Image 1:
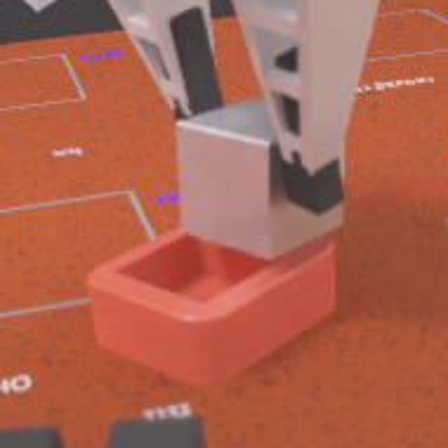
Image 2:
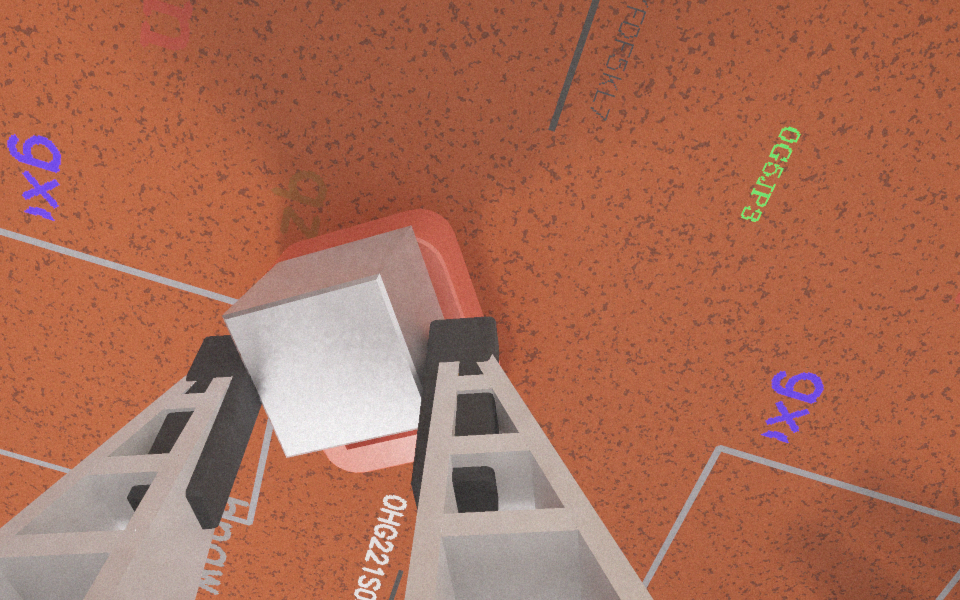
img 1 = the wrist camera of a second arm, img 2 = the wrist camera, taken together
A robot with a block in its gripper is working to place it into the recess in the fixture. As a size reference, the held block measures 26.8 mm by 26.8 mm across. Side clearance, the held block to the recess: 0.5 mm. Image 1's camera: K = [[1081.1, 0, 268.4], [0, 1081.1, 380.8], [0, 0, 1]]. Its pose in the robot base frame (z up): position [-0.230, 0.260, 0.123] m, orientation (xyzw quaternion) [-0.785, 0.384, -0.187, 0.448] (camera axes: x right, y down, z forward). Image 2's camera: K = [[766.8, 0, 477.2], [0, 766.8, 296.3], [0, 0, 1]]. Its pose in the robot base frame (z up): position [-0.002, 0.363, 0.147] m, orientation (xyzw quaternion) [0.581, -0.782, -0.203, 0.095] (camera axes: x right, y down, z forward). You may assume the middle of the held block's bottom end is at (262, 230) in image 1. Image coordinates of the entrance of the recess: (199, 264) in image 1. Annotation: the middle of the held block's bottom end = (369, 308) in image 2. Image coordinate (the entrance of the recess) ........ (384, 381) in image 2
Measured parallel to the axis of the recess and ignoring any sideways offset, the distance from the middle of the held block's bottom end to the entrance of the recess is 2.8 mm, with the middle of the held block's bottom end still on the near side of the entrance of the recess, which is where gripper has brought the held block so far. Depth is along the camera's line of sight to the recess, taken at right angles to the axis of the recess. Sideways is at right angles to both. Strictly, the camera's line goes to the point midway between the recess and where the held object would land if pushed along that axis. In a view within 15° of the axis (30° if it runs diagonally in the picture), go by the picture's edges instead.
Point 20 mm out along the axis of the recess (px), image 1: (192, 181)
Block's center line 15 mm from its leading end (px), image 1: (261, 168)
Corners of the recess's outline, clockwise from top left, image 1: (113, 271), (196, 229), (285, 256), (203, 304)
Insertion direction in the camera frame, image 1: [0.05, 0.85, 0.53]
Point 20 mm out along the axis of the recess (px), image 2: (361, 440)
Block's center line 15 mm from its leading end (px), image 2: (348, 341)
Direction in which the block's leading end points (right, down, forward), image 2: [0.11, -0.37, 0.92]
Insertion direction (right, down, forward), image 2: [0.09, -0.43, 0.90]
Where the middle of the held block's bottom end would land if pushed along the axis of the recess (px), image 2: (372, 302)
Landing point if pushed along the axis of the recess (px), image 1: (262, 241)

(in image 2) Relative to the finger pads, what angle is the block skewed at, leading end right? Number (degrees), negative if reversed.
3

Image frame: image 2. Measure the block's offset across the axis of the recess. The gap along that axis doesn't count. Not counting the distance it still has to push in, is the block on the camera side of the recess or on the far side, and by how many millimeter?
On the camera side, 16 mm.

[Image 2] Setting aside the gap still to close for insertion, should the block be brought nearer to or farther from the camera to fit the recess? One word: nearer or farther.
farther

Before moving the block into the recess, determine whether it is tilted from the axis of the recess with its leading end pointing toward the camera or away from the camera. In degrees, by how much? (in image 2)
3° away

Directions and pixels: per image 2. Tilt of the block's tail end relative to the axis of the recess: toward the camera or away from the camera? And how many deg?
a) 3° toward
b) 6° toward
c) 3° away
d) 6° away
a

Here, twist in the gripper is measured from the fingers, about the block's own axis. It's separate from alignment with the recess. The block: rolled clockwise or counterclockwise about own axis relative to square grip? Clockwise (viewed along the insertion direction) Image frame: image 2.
Counterclockwise

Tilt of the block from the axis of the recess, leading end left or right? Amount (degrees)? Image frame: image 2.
3° right

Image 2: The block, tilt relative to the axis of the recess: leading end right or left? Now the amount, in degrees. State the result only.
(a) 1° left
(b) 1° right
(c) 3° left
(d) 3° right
d
